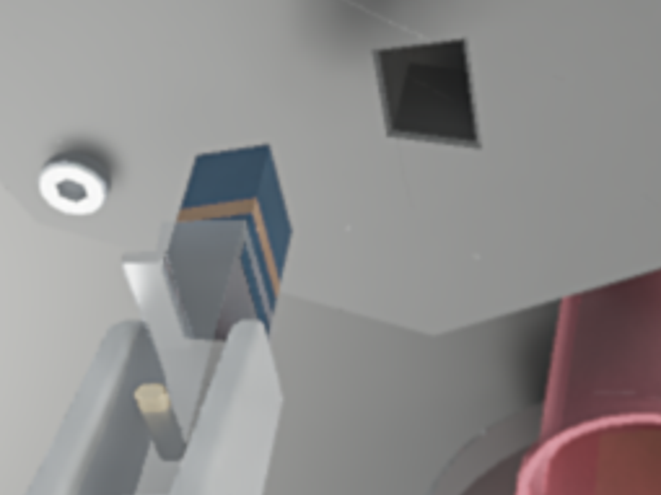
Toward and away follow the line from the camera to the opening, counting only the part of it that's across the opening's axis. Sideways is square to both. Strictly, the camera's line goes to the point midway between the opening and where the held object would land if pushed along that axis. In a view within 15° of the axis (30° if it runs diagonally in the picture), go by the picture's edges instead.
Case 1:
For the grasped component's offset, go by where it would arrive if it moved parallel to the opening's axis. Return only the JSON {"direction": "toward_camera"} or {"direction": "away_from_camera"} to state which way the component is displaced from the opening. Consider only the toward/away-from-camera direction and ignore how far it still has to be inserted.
{"direction": "away_from_camera"}
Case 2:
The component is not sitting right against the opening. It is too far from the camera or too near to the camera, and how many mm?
Too far from the camera, by 6.7 mm.
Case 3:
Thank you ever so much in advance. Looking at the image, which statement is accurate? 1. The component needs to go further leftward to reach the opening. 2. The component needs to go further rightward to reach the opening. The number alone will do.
2
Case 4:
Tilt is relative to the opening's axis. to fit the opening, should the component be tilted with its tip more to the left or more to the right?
right
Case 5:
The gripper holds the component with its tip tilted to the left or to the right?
The tip is tilted to the left.
